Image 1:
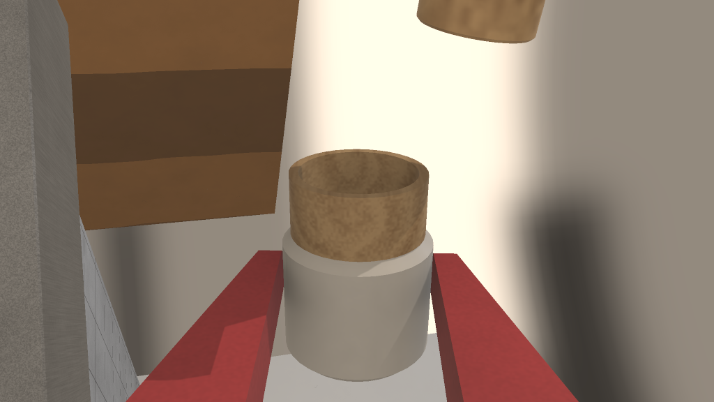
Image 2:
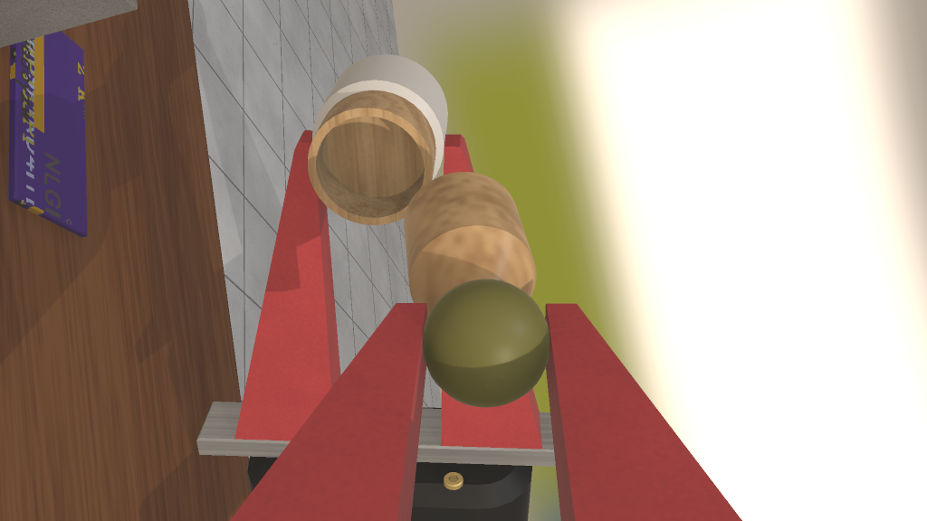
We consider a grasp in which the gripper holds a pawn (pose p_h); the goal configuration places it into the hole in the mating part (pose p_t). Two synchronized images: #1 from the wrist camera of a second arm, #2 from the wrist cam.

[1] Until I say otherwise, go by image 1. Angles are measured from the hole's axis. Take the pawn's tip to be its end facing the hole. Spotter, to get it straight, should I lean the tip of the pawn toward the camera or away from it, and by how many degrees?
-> Toward the camera, 3°
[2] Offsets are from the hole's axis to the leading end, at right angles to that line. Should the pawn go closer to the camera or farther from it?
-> Closer
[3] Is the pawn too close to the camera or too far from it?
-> Too far
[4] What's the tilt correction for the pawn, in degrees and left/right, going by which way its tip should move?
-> 8° right
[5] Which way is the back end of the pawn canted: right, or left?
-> It's canted right.
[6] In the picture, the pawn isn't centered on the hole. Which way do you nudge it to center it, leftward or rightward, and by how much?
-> Leftward, 18 mm
